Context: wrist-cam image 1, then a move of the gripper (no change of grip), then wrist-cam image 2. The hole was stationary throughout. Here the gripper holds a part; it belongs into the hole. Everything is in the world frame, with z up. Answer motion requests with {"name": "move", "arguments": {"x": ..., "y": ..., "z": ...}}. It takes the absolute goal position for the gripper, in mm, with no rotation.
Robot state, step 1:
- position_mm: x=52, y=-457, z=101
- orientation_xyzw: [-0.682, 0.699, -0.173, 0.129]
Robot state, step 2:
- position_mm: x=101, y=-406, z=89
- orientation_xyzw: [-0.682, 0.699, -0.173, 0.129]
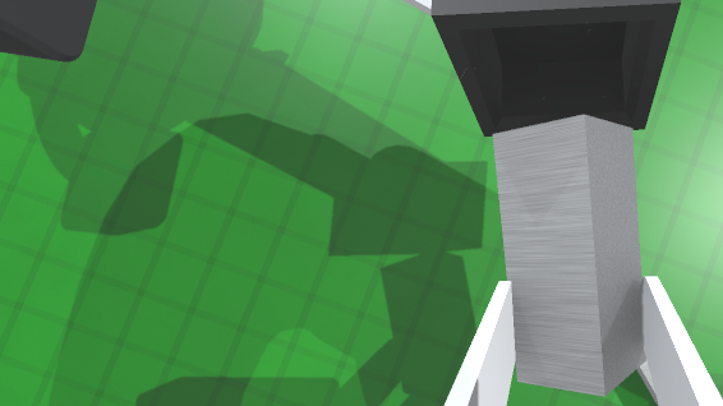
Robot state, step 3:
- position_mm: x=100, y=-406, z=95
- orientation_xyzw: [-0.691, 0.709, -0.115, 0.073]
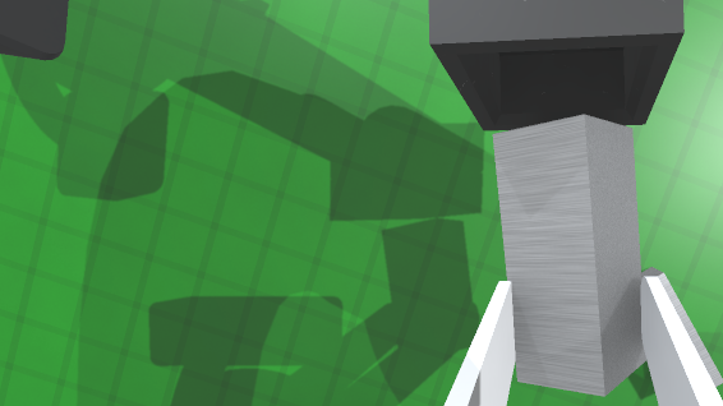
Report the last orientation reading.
[-0.691, 0.709, -0.115, 0.073]
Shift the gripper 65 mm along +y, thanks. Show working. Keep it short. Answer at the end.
Now at x=100, y=-406, z=95
Move by x=0, y=65, z=0
x: 100 + 0 = 100
y: -406 + 65 = -341
z: 95 + 0 = 95
So: {"name": "move", "arguments": {"x": 100, "y": -341, "z": 95}}
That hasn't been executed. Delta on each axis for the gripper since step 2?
x=-1, y=0, z=6
